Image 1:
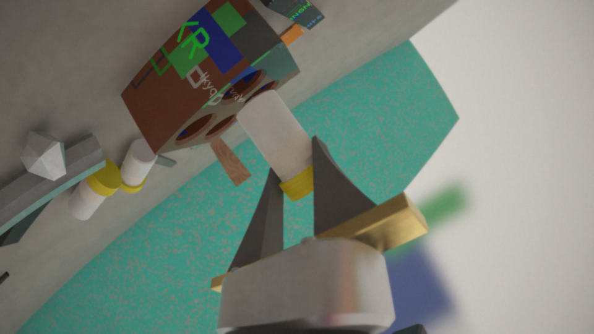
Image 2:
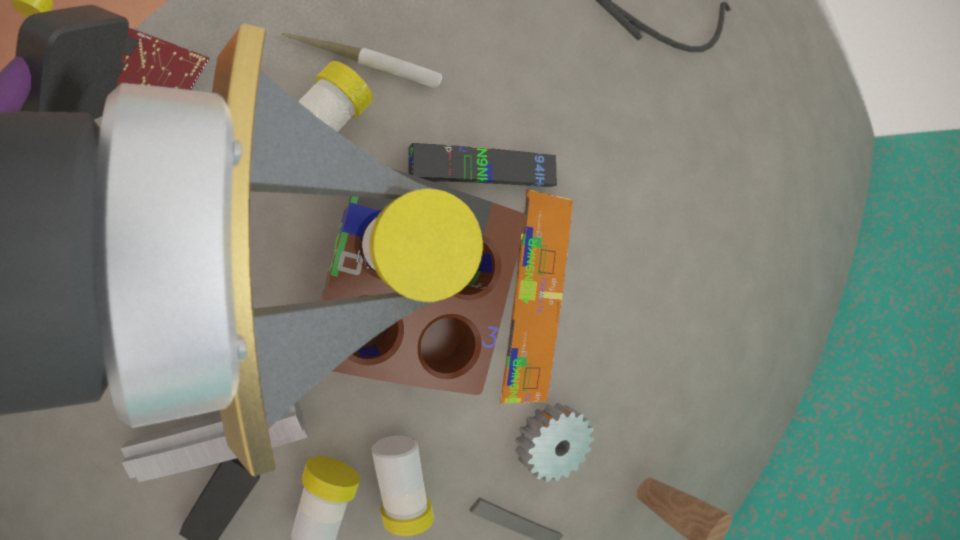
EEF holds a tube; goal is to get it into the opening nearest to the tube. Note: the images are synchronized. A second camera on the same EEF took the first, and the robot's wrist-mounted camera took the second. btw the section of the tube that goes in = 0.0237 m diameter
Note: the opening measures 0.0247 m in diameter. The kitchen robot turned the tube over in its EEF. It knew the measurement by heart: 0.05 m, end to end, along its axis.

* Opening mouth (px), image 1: x=243, y=87
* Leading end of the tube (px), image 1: x=254, y=102
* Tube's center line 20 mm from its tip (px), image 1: x=277, y=134
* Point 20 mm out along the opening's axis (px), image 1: x=266, y=118
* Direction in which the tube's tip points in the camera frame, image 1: [-0.58, -0.81, -0.09]
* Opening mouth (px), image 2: x=390, y=244
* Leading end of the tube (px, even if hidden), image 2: x=393, y=244
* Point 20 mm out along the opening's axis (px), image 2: x=400, y=244
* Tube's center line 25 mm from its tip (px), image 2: x=408, y=244
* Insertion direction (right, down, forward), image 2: [-0.39, -0.06, 0.92]
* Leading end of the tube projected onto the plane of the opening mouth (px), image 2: x=389, y=244
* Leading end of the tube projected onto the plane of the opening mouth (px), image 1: x=243, y=87
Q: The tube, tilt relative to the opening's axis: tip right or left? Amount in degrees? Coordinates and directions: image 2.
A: 0 degrees
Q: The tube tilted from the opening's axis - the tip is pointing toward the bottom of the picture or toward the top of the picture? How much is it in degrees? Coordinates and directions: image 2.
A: 0 degrees
